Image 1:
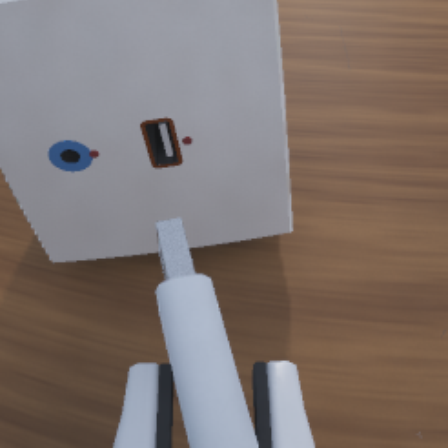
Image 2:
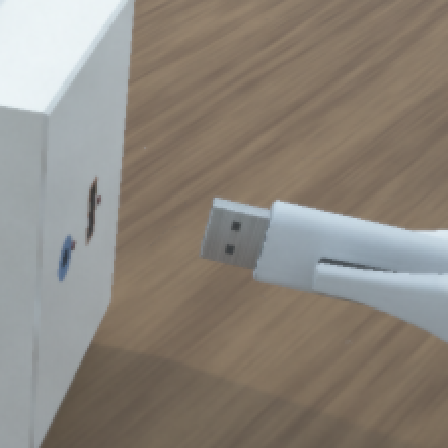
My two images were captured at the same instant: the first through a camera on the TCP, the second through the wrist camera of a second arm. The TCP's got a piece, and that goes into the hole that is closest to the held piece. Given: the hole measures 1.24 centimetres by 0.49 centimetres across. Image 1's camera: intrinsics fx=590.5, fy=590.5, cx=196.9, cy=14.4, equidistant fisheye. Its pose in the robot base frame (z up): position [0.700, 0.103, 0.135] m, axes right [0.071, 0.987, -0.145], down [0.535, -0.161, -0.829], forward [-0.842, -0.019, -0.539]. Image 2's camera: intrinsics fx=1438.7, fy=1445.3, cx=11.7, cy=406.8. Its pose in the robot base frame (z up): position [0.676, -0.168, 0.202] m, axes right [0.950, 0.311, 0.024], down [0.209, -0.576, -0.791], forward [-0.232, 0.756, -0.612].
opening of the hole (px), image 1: (162, 144)
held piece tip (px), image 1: (169, 236)
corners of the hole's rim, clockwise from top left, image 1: (144, 124), (168, 120), (178, 162), (156, 165)
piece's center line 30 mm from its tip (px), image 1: (208, 395)
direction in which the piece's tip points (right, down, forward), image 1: [-0.22, -0.61, 0.76]
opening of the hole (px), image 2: (91, 211)
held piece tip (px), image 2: (206, 227)
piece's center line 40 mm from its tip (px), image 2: (397, 270)
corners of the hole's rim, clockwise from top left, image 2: (96, 179), (93, 231), (86, 242), (90, 190)
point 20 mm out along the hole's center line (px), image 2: (184, 228)
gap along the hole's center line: 24 mm
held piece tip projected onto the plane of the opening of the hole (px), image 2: (92, 206)
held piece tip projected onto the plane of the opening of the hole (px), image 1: (165, 140)
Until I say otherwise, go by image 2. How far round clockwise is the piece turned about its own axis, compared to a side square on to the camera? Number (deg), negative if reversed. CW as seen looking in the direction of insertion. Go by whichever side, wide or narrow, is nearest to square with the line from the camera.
-23
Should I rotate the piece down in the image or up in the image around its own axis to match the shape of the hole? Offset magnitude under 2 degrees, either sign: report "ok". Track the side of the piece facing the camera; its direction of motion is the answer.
down
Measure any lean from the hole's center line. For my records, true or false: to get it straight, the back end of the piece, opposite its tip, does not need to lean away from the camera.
True
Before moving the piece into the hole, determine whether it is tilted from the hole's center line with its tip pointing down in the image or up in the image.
up
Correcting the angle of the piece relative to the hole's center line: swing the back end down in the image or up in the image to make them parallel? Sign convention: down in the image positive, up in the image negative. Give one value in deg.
-2
